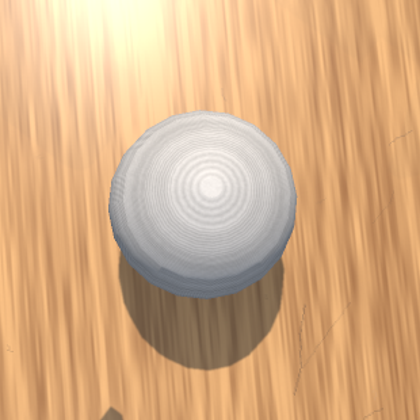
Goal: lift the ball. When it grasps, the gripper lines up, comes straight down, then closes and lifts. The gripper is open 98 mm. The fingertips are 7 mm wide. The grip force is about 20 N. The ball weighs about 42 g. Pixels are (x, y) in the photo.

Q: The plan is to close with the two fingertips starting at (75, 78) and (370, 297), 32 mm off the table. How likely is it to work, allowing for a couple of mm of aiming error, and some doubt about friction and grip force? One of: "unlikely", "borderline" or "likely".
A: borderline
